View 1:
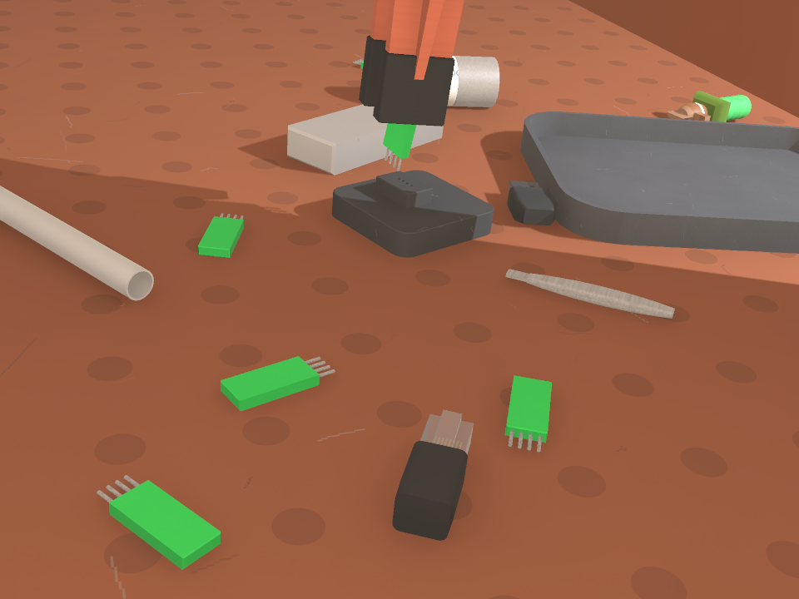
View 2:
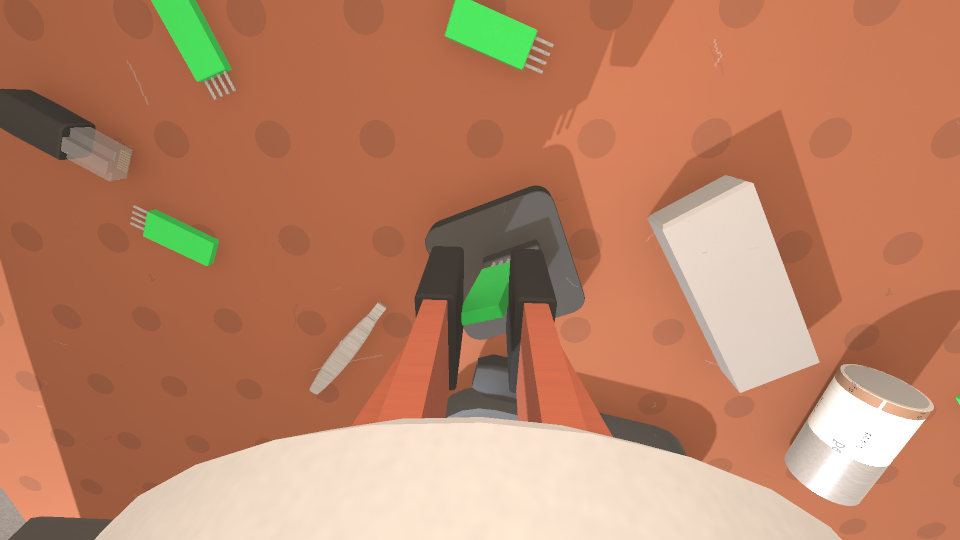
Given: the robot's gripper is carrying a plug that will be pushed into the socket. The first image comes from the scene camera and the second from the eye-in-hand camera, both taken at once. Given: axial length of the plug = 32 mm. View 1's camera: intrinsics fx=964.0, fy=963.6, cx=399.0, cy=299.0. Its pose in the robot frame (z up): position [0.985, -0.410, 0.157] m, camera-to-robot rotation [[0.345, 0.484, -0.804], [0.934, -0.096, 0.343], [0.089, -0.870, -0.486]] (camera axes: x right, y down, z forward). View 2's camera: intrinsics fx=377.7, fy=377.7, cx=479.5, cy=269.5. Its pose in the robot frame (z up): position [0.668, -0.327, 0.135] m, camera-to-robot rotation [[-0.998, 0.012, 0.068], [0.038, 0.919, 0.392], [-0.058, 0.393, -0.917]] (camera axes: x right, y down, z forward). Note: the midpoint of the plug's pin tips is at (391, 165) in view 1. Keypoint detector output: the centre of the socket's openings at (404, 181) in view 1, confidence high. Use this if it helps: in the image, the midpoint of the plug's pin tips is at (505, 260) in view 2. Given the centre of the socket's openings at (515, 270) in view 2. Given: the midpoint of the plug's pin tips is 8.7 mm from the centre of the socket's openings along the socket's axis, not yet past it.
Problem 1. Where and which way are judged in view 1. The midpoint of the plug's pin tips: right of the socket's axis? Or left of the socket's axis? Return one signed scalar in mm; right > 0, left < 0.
-5.3
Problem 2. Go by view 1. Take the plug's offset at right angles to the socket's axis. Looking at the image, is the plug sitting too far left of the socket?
Yes
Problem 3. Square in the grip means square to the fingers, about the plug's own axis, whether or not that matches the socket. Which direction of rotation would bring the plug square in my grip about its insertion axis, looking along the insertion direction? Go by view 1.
Clockwise
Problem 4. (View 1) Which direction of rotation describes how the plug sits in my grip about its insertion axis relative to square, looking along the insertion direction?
Counterclockwise
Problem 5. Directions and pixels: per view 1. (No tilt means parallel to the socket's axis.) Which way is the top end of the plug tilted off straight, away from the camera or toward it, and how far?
Toward the camera, 9.2 degrees
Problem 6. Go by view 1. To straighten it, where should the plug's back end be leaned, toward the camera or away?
It should be leaned away from the camera.
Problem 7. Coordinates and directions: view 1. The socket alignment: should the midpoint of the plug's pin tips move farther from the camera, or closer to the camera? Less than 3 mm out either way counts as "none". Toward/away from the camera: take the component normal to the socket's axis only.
Farther
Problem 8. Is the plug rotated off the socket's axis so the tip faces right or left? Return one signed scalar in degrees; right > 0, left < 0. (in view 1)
-7.6
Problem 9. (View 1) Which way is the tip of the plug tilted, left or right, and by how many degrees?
Left, 7.6 degrees
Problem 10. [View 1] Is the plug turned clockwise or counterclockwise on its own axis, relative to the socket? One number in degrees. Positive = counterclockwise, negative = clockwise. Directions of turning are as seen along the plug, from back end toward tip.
0.3
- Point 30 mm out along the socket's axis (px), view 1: (411, 106)
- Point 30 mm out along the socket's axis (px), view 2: (519, 314)
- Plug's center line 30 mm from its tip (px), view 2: (481, 312)
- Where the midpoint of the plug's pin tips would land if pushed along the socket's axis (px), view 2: (505, 251)
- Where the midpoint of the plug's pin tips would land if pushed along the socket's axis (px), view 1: (389, 186)
